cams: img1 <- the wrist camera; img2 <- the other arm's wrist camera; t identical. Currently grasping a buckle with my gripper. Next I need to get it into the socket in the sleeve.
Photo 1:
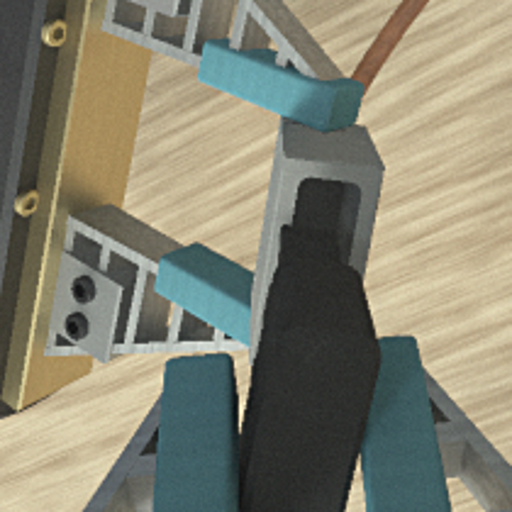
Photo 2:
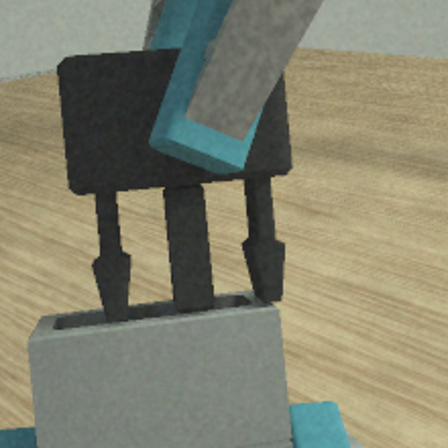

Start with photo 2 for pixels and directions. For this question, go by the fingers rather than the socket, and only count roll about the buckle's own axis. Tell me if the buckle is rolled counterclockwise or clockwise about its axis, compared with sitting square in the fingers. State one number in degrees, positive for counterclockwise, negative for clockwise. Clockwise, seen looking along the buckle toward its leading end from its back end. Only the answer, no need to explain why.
-15

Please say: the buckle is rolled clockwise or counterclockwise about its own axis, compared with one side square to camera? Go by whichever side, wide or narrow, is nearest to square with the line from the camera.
counterclockwise

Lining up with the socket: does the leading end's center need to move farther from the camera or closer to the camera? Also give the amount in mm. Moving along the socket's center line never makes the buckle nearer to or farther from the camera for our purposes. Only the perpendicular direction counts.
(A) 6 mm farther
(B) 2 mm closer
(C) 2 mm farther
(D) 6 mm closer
C

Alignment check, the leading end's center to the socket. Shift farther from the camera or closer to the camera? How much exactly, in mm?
farther, 2 mm

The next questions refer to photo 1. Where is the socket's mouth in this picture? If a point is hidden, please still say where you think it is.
(316, 269)

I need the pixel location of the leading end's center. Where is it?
(292, 303)

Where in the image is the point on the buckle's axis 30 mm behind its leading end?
(302, 439)

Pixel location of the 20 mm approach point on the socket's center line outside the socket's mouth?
(326, 342)

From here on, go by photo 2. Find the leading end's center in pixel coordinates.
(193, 305)

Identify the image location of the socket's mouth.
(153, 311)

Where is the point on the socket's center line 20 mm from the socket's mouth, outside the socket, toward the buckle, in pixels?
(139, 169)

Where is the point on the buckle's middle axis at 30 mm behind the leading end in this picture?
(172, 89)

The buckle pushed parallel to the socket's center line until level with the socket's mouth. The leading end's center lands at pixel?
(194, 309)

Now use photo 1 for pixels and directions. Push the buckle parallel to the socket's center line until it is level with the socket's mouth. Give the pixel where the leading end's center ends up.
(292, 301)

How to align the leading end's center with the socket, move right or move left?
right

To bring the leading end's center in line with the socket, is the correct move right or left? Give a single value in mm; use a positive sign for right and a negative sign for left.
4
